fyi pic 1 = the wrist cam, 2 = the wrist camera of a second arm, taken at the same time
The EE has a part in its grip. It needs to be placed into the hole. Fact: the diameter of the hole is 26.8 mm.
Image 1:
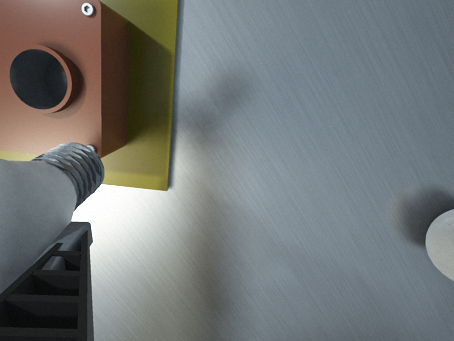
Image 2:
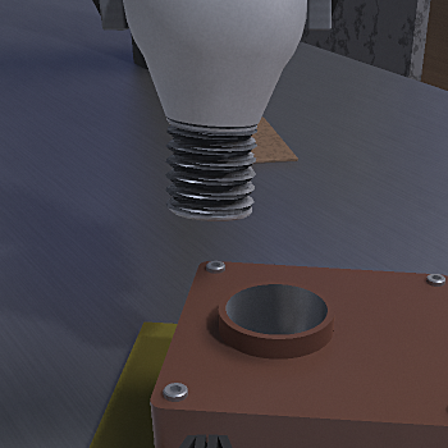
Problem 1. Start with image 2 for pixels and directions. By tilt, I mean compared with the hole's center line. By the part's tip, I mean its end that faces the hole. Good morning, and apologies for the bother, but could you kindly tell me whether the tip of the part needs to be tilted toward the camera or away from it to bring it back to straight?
Away
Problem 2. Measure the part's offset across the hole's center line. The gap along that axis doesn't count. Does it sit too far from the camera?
Yes.
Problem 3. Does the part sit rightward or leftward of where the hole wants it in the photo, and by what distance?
Leftward, 18.3 mm
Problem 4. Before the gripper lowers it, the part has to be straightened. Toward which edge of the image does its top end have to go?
Left
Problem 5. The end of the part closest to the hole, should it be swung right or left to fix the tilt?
It should be swung right.
